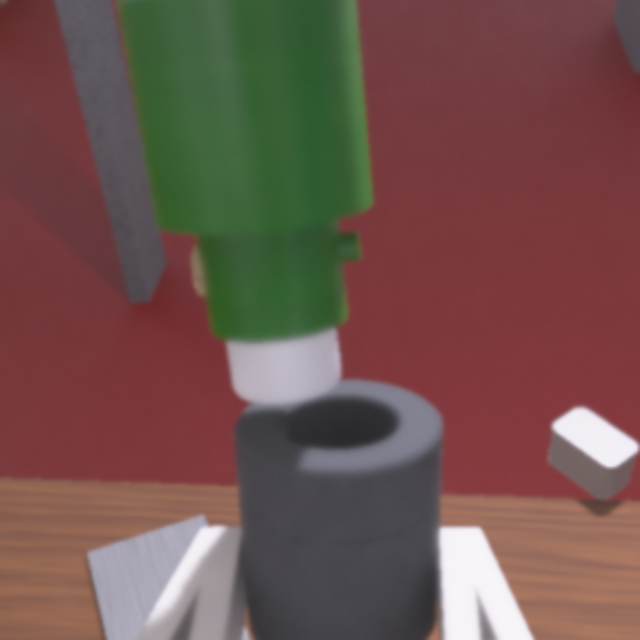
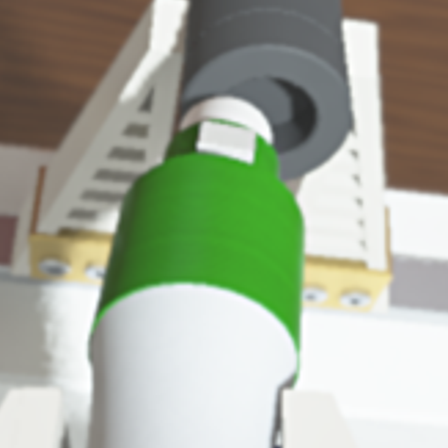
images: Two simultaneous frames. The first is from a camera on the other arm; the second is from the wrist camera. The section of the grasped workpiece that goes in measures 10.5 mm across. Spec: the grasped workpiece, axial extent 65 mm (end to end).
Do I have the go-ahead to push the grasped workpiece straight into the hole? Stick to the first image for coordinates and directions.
Not yet. Swing the grasped workpiece's tail end 4° right and 3° closer to the camera, pivoting on its tip. Move the grasped workpiece 4.9 mm right and 0.8 mm closer to the camera. Then slide it straight in.
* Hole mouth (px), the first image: [339, 420]
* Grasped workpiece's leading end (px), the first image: [288, 383]
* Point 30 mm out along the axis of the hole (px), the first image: [331, 110]
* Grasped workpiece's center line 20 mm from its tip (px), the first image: [261, 179]
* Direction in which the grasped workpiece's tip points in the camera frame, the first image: [0.07, 0.93, 0.37]
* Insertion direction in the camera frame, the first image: [-0.01, 0.91, 0.41]
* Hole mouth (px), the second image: [266, 119]
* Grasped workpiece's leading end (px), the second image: [225, 133]
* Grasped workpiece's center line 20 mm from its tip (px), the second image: [209, 247]
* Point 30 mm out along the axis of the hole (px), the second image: [272, 307]
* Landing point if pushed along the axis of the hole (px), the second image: [226, 112]
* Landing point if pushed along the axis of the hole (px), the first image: [289, 419]

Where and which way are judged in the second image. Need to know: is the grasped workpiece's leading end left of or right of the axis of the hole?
Left

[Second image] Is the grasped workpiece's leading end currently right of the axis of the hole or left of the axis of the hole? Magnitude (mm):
4.9 mm left
